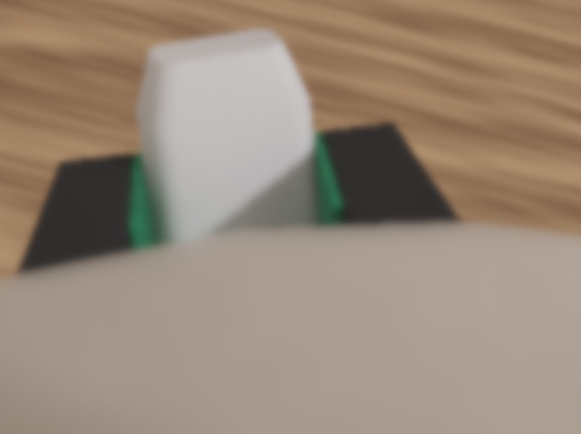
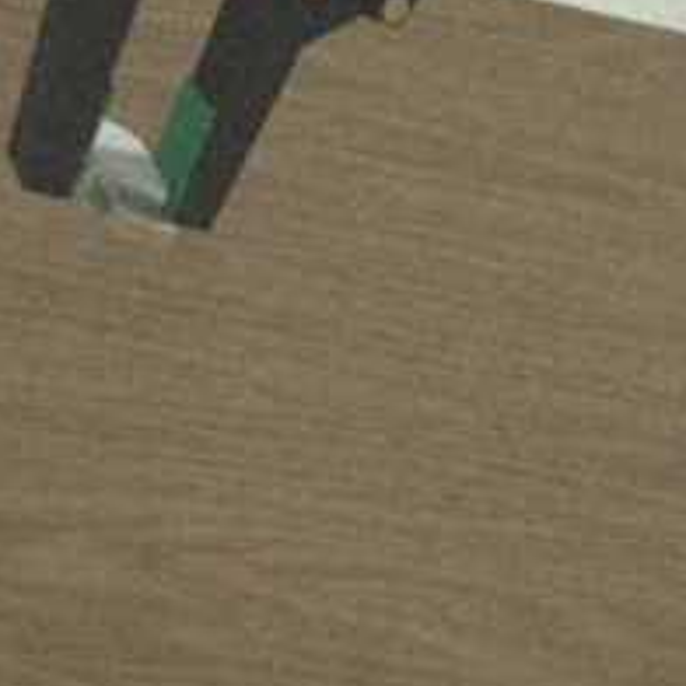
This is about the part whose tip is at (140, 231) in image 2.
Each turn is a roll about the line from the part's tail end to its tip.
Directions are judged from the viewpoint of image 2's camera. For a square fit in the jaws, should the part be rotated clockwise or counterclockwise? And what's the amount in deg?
Counterclockwise, 10.1°

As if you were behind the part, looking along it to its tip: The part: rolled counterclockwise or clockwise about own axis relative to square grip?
Counterclockwise
